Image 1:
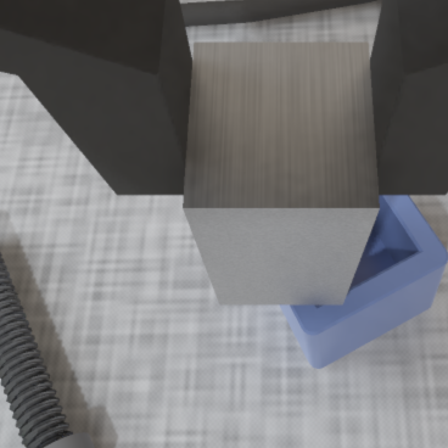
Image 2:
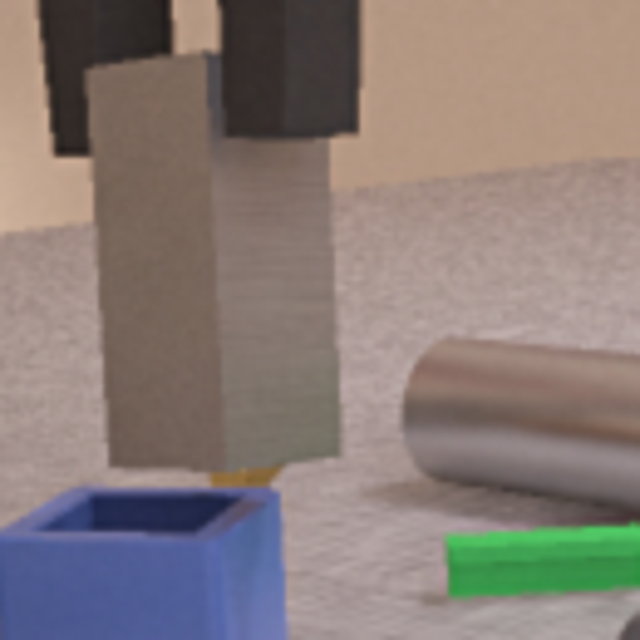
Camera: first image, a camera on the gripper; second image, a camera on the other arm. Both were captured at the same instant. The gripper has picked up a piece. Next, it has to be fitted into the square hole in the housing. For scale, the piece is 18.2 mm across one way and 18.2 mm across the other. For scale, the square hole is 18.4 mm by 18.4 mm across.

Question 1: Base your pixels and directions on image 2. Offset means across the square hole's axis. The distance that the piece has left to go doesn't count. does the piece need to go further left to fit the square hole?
yes
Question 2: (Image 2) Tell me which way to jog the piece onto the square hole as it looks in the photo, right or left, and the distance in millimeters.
Left, 9.8 millimeters
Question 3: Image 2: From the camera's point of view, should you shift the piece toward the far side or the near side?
The far side
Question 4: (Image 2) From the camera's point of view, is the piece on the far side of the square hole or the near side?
The near side
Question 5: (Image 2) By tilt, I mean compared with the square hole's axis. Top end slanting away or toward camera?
away
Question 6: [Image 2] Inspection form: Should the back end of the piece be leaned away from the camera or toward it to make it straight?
The back end should be leaned 6.7° toward the camera.
